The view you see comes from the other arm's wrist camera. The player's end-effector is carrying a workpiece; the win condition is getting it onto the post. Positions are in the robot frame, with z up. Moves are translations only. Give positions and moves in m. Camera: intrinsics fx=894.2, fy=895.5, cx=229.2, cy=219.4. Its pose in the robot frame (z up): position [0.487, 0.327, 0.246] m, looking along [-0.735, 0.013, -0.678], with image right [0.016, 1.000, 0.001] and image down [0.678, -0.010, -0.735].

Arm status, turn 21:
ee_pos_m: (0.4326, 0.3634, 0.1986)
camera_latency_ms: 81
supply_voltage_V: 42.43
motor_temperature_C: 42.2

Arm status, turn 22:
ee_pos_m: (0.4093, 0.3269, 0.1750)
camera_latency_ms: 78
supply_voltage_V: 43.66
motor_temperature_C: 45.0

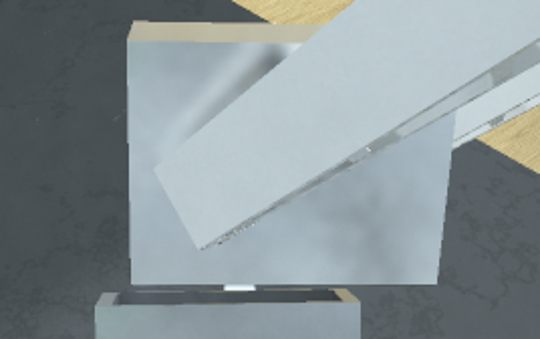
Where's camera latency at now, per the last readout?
78 ms

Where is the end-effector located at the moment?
(0.4093, 0.3269, 0.1750)
